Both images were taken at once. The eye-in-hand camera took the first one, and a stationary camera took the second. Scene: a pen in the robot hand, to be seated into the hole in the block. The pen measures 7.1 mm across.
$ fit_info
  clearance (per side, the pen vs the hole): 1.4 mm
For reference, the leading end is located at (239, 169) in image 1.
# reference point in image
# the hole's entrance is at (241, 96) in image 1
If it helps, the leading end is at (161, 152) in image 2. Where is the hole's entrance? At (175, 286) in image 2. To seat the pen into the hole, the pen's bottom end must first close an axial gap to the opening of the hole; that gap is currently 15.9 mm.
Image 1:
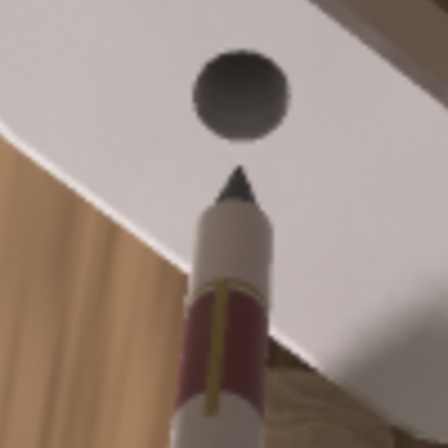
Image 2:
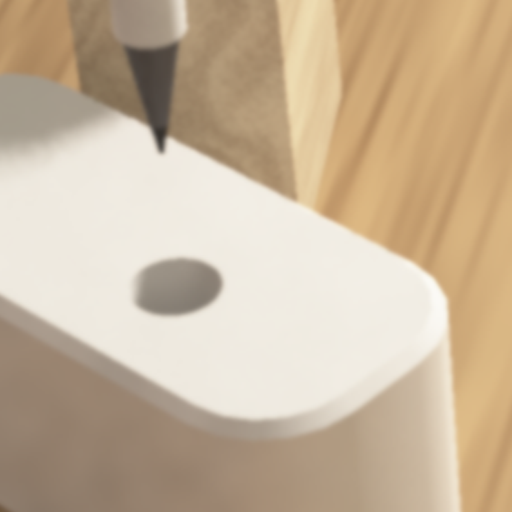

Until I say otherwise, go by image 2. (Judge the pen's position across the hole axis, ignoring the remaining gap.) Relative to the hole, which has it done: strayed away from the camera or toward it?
away

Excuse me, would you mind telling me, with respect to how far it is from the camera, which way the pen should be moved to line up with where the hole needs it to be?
Nearer the camera

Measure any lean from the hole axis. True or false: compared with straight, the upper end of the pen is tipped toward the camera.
False

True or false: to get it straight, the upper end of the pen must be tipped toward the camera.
True

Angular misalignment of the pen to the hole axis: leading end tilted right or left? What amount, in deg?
2 degrees left
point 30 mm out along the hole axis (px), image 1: (237, 210)
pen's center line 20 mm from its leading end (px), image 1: (231, 262)
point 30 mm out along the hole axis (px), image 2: (143, 45)
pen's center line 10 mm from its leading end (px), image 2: (153, 67)
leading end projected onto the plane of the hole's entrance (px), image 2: (177, 276)
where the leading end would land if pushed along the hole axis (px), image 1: (241, 111)
